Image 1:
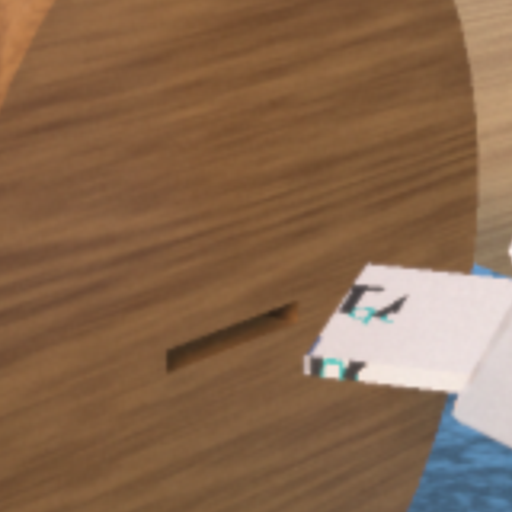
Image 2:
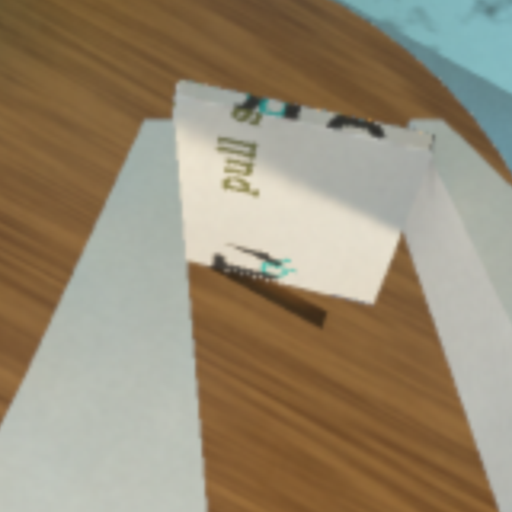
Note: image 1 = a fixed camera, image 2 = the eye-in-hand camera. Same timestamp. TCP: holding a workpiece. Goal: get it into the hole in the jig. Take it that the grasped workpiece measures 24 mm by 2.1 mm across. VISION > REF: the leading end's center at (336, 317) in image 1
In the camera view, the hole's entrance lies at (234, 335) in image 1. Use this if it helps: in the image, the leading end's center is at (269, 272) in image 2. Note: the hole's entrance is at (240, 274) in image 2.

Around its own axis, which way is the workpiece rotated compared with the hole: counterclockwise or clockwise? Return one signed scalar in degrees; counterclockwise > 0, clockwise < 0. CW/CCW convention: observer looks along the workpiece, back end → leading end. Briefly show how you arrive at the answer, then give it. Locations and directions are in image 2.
Across its leading end, its midline runs from (167, 247) to (373, 297)
Matched to the hole, that would run from (171, 236) to (370, 310)
So it's rolled about 8° counterclockwise
Final answer: +8
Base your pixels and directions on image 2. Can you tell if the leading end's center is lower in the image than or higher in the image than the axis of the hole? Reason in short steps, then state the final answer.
Leading end at (269, 272), hole at (240, 274)
Gap along the axis ≈ 12.6 mm
Pushed straight in, it lands at (229, 305)
Its miss has a component of 32.2 px toward the bottom of the picture
Scale that way ≈ 7.74 px/mm
Offset = 32.2 / 7.74 = 4.2 mm
Final answer: lower
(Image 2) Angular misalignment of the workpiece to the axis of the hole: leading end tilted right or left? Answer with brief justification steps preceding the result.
Leading end at (269, 272)
30 mm back along its center line: (300, 126)
If it were straight, that would be at (393, 167)
The difference has a component of 83.1 px left
At about 9.88 px/mm, that's 83.1 / 9.88 = 8.4 mm
Its back end leans asin(8.4 / 30) = 16° that way, so its leading end points right
Final answer: right
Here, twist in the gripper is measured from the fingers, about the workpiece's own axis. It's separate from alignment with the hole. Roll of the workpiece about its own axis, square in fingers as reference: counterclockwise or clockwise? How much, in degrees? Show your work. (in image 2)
Across its leading end, its midline runs from (167, 247) to (373, 297)
Square in the fingers, that would run from (164, 272) to (373, 272)
So it's rolled about 15° clockwise
Final answer: 15° clockwise
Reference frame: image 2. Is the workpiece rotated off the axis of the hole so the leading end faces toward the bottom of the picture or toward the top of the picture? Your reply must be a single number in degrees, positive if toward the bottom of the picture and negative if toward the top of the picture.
+7
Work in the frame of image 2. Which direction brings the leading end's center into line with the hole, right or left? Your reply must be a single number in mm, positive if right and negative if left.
+1.6
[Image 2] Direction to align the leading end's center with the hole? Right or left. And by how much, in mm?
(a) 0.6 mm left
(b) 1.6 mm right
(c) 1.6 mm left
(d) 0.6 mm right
b
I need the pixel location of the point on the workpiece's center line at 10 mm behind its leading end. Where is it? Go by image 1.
(432, 328)
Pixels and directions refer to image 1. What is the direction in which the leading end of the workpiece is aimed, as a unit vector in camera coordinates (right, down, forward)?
[-0.95, -0.13, 0.29]
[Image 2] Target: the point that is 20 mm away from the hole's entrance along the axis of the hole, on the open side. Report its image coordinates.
(305, 216)
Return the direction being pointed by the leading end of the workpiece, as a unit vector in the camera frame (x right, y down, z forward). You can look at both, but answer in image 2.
[0.00, 0.60, 0.80]
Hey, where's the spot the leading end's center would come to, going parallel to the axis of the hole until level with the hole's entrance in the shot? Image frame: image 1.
(234, 295)
